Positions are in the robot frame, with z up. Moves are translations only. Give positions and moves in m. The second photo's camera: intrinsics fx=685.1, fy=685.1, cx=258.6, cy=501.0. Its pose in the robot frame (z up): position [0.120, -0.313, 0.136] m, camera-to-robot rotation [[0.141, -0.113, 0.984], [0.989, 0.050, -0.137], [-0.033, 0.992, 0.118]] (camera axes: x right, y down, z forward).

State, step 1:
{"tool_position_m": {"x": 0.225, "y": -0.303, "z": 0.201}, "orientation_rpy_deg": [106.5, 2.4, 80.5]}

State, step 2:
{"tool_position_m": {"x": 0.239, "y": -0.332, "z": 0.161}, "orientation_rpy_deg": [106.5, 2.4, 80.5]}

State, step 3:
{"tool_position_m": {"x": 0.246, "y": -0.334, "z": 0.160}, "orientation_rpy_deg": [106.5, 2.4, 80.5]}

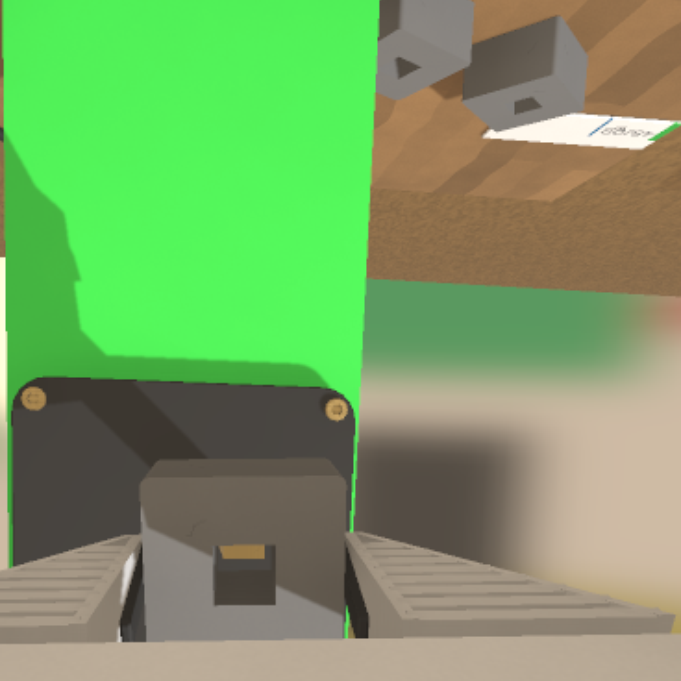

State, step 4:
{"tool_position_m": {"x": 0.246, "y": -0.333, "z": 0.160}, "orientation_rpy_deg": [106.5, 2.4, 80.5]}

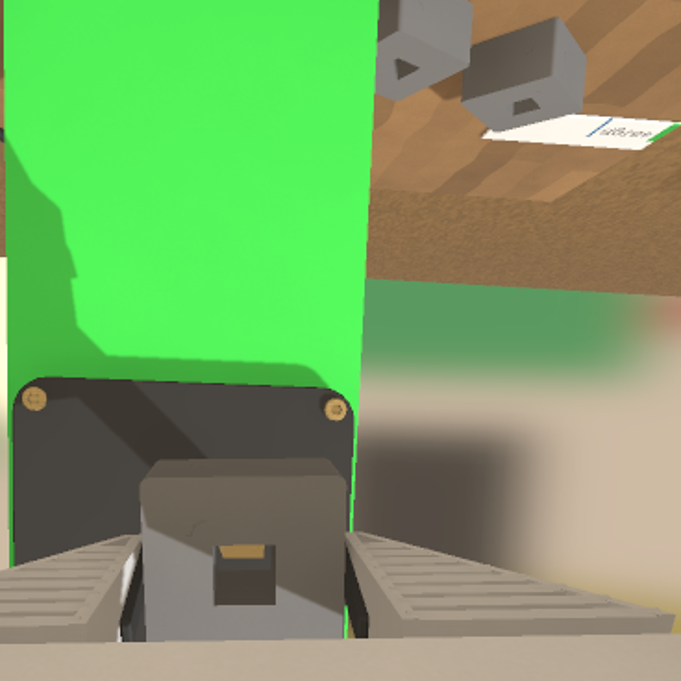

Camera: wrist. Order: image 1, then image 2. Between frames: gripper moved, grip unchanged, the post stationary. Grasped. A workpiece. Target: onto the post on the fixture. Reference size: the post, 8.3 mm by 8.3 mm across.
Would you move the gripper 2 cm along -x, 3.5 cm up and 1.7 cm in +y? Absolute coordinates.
{"x": 0.226, "y": -0.316, "z": 0.195}
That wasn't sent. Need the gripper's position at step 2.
{"x": 0.239, "y": -0.332, "z": 0.161}
